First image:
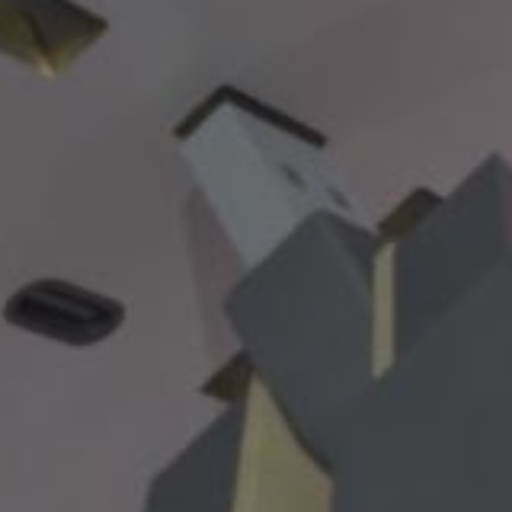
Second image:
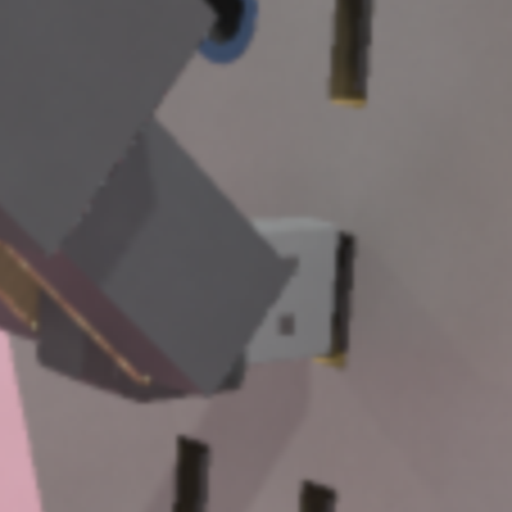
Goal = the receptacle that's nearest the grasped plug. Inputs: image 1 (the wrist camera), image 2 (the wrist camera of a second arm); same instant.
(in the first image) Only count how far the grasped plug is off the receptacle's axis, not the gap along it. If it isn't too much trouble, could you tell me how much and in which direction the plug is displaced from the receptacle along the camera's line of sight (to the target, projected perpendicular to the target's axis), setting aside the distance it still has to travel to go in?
1.2 mm toward the camera

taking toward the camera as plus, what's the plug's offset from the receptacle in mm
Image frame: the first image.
+1.2 mm

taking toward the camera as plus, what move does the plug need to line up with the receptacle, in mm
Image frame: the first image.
-1.2 mm
